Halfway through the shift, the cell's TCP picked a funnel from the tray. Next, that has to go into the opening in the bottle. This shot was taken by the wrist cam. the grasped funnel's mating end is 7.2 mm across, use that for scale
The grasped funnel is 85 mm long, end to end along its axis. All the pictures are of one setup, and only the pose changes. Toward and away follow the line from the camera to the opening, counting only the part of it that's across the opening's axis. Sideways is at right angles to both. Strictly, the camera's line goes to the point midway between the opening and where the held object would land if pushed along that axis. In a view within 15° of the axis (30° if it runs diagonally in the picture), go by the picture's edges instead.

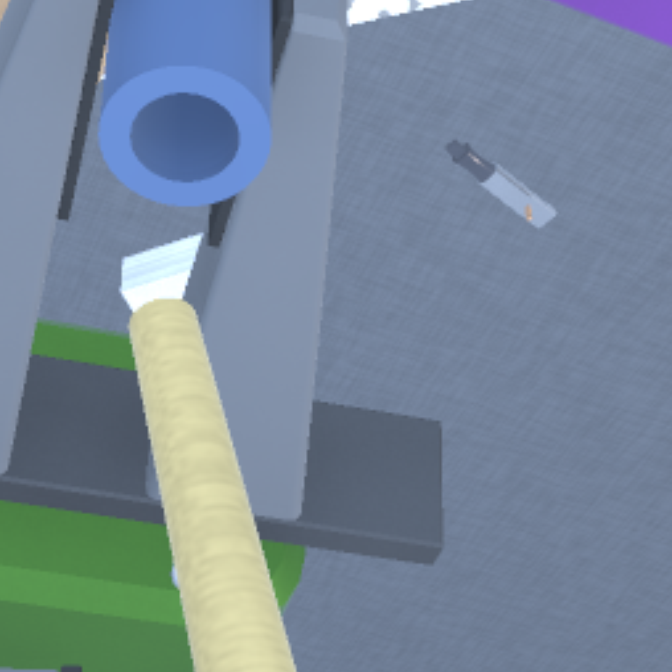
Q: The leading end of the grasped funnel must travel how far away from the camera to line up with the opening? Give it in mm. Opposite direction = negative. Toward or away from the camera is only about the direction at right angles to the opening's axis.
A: -1.1
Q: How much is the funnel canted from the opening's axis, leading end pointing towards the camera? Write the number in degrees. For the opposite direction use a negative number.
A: 0

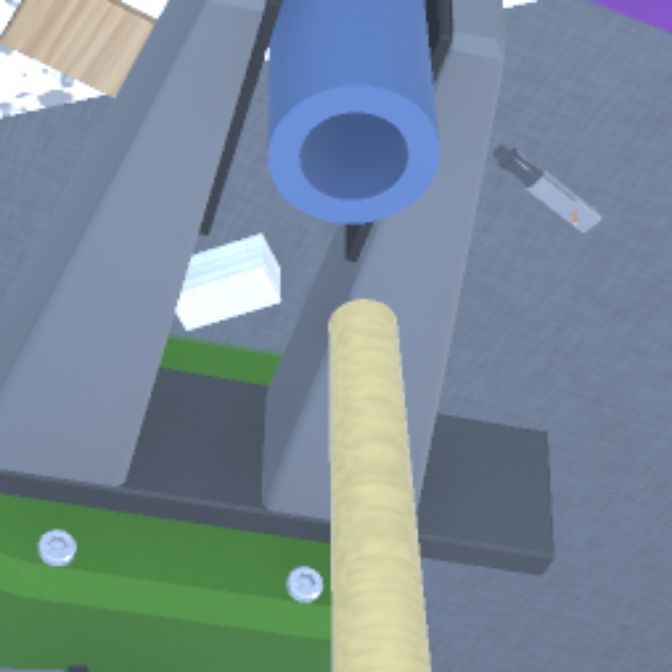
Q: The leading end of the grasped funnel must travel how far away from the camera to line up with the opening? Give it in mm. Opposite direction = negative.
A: 0.0
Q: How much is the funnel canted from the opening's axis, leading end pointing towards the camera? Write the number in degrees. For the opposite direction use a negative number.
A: 0

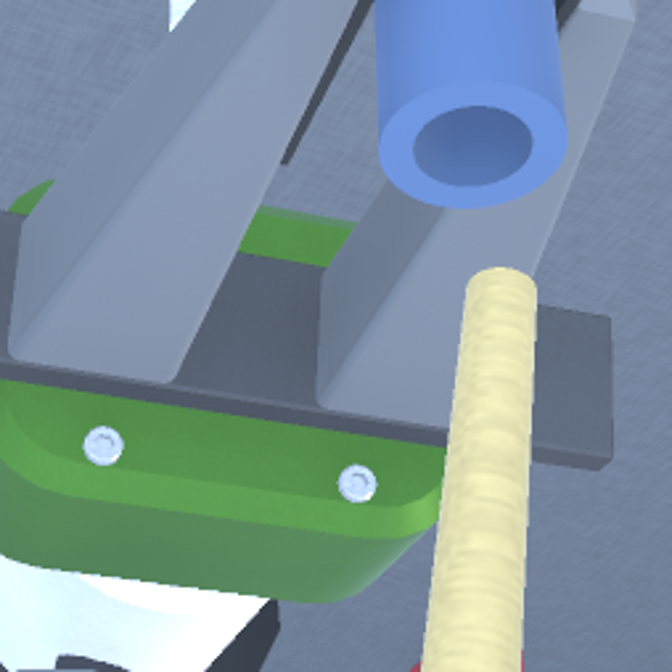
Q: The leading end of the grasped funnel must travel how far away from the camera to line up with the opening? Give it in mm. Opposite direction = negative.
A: -2.8
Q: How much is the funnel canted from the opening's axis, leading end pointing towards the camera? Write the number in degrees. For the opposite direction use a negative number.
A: -6

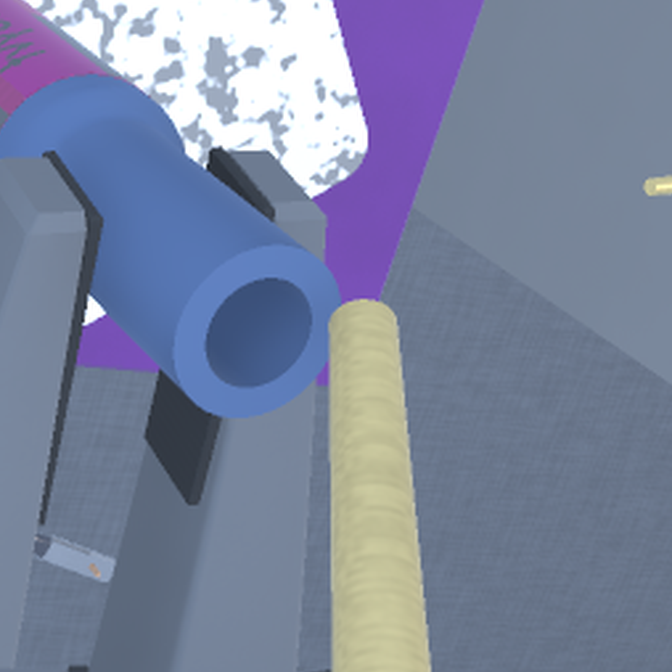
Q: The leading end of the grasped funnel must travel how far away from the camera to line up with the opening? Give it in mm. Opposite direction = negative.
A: -5.5
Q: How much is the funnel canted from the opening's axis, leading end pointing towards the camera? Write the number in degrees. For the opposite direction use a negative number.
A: -8

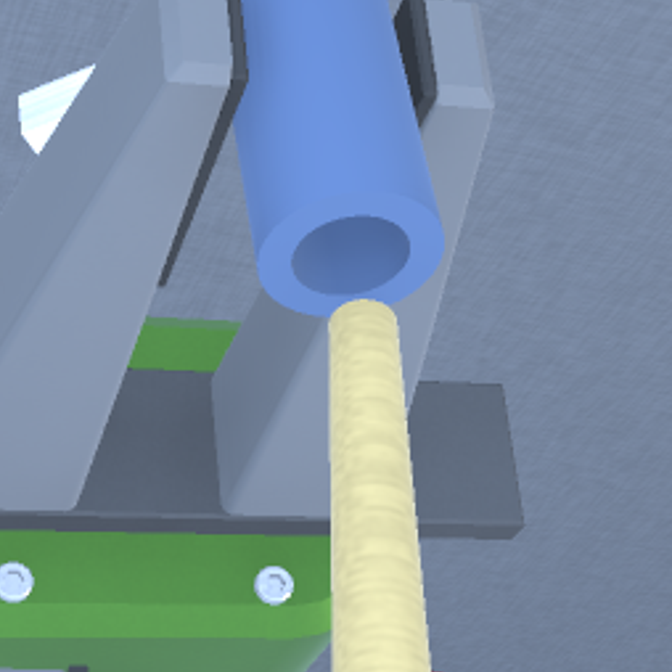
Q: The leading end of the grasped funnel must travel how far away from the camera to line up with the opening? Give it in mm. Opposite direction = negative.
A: -3.7
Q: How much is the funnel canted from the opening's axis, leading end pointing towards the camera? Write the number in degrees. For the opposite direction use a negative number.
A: -10
